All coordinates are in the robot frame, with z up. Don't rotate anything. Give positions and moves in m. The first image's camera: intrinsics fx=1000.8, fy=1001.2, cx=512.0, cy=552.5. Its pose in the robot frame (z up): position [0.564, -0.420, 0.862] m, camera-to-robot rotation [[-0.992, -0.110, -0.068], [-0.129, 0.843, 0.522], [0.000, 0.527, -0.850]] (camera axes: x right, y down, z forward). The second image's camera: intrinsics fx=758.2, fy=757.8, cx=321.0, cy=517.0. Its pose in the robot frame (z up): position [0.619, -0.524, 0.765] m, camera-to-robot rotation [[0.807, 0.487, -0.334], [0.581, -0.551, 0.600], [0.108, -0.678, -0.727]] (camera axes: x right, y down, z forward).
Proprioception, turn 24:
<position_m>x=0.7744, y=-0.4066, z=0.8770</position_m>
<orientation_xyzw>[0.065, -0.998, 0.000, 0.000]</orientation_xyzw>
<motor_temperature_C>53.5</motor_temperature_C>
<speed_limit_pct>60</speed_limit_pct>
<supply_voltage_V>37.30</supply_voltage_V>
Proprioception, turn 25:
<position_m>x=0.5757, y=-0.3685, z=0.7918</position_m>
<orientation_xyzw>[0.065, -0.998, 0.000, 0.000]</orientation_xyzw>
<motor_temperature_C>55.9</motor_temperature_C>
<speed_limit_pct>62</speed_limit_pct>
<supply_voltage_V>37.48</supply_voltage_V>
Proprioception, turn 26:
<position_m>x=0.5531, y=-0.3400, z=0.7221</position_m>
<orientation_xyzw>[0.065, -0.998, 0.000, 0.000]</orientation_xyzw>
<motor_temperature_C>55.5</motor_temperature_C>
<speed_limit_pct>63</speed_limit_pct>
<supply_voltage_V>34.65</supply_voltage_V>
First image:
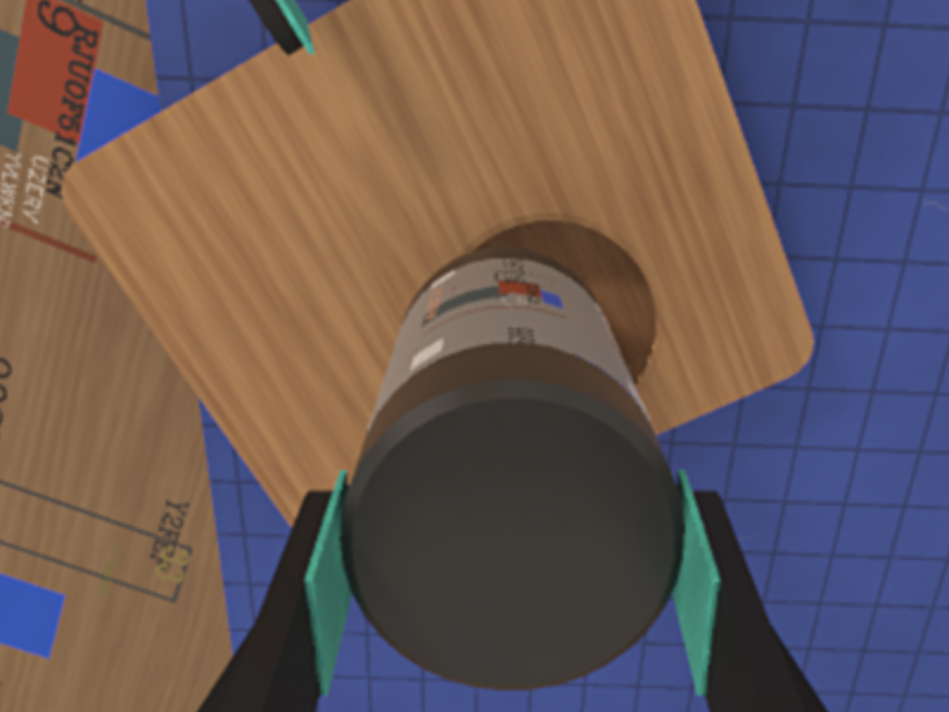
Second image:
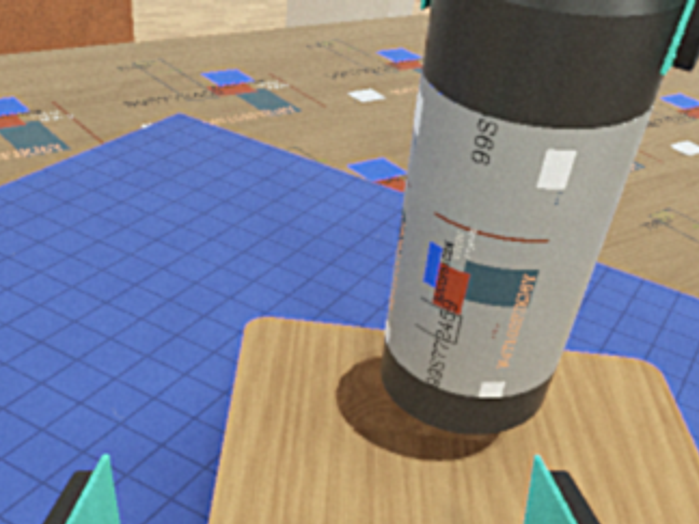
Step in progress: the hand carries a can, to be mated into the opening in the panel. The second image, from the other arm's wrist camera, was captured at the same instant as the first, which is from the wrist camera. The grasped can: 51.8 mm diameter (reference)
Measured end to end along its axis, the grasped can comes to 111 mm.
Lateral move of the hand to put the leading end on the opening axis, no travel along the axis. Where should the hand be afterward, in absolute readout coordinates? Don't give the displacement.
x=0.5422, y=-0.3423, z=0.7221
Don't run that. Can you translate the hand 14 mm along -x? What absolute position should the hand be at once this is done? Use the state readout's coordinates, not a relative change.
x=0.5391, y=-0.3400, z=0.7221
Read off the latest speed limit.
63%
